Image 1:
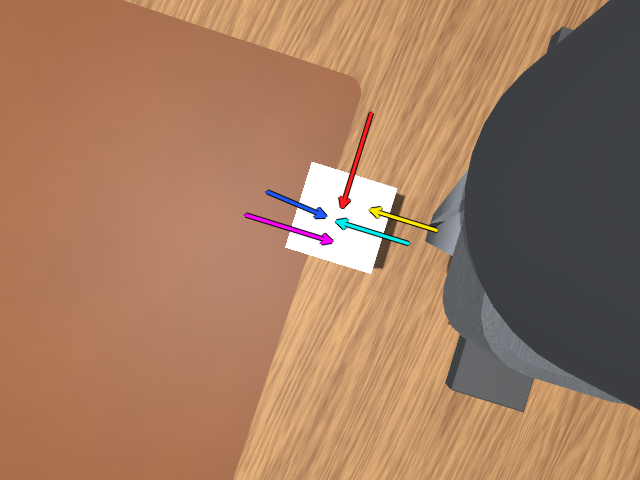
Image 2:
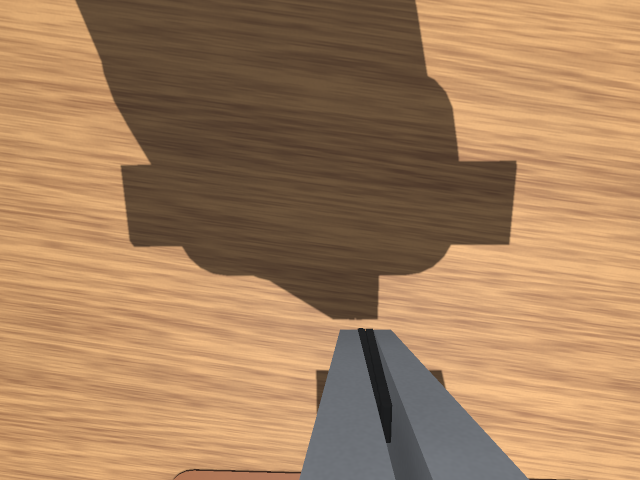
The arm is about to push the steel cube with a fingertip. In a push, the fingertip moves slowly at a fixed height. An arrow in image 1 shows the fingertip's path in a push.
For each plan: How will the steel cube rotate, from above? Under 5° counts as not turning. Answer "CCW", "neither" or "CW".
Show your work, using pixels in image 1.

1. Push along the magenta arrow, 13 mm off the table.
Center of mass: (339, 220)
Path: (246, 215) to (330, 241)
Looking along the push, its line passes 11 mm right of the center of mass.
Pushing on the right turns it counterclockwise.
Answer: CCW
